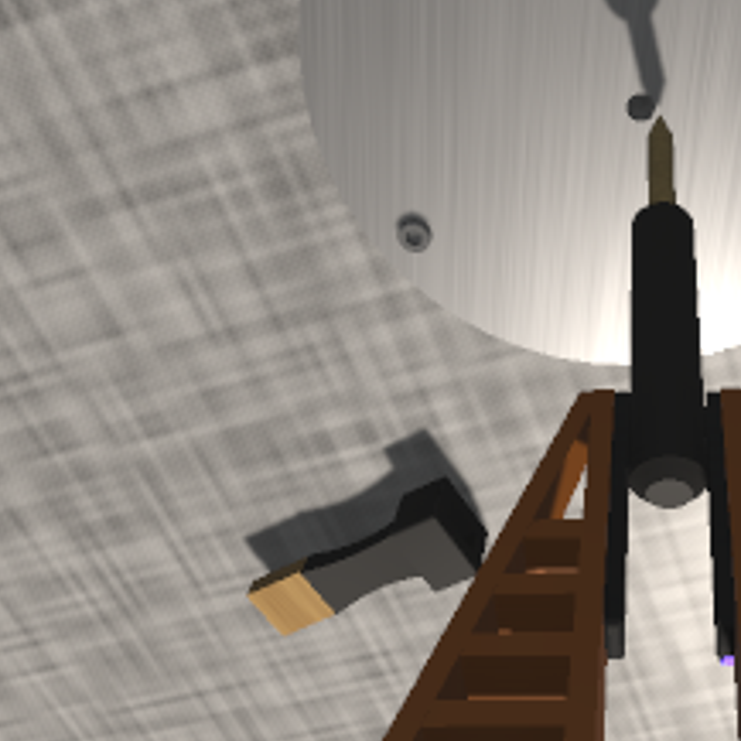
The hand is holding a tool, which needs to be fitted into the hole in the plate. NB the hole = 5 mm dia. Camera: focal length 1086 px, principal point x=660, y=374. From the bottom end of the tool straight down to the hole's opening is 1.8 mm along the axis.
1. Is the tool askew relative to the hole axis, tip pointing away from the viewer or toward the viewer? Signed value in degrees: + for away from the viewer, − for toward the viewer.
-16
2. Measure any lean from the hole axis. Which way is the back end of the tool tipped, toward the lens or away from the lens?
Away from the lens
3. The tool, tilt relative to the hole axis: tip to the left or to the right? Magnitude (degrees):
left, 1°
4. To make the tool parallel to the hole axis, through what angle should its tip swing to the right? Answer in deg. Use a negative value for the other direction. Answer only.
+1
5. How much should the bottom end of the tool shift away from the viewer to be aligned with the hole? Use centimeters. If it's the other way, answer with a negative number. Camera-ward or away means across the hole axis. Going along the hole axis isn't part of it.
-0.10
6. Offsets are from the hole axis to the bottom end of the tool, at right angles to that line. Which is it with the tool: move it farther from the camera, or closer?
Move it closer to the camera, 1.0 mm.
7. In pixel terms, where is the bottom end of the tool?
x=659, y=116
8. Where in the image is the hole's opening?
x=640, y=107
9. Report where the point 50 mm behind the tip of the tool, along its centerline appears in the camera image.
x=664, y=309
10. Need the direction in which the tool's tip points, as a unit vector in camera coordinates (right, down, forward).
[-0.01, -0.71, 0.70]
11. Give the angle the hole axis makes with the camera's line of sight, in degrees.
16°
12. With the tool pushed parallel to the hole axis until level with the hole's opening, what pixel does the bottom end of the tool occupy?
x=659, y=113
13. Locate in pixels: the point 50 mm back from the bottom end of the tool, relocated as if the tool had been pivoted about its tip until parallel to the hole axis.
x=659, y=222
